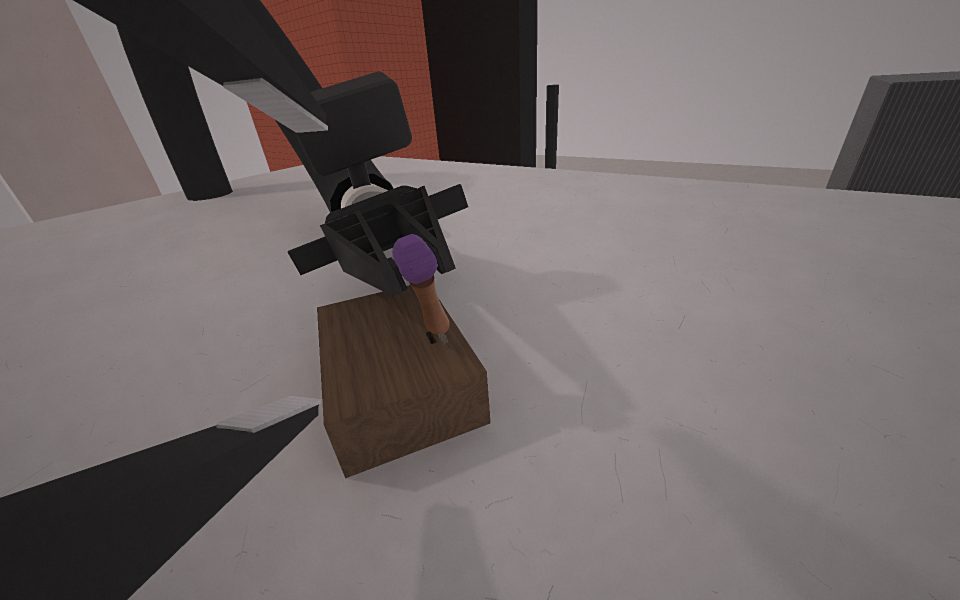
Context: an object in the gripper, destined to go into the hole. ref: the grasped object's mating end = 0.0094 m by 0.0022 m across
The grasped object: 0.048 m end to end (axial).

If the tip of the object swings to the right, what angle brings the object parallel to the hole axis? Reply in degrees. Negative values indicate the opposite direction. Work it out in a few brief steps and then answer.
Tip at [442, 338]
30 mm back along its center line: [422, 280]
If it were straight, that would be at [433, 276]
The difference has a component of 11.9 px to the left
At about 2.57 px/mm, that's 11.9 / 2.57 = 4.6 mm
Its back end leans asin(4.6 / 30) = 9° that way, so its tip points to the right
Answer: -9

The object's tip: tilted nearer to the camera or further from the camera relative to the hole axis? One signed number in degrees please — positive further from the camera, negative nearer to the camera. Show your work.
Tip at [442, 338]
30 mm back along its center line: [422, 280]
If it were straight, that would be at [433, 276]
The difference has a component of 1.7 px nearer to the camera
At about 1.13 px/mm, that's 1.7 / 1.13 = 1.5 mm
Its back end leans asin(1.5 / 30) = 3° that way, so its tip points further from the camera
Answer: 3

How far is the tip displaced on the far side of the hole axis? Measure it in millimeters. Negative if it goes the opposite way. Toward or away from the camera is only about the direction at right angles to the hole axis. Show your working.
Tip at [442, 338], hole at [431, 336]
Gap along the axis ≈ 2.3 mm
Pushed straight in, it lands at [442, 342]
Its miss has a component of 7.3 px nearer to the camera
Scale that way ≈ 1.32 px/mm
Offset = 7.3 / 1.32 = 5.5 mm
Answer: -5.5

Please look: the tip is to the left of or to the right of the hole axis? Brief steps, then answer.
Tip at [442, 338], hole at [431, 336]
Gap along the axis ≈ 2.3 mm
Pushed straight in, it lands at [442, 342]
Its miss has a component of 10.8 px to the right
Scale that way ≈ 2.27 px/mm
Offset = 10.8 / 2.27 = 4.8 mm
Answer: Right

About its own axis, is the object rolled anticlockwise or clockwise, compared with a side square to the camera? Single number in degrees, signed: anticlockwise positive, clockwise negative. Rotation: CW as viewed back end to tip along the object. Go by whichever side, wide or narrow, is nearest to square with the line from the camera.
6

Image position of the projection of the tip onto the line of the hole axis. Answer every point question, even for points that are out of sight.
[430, 332]
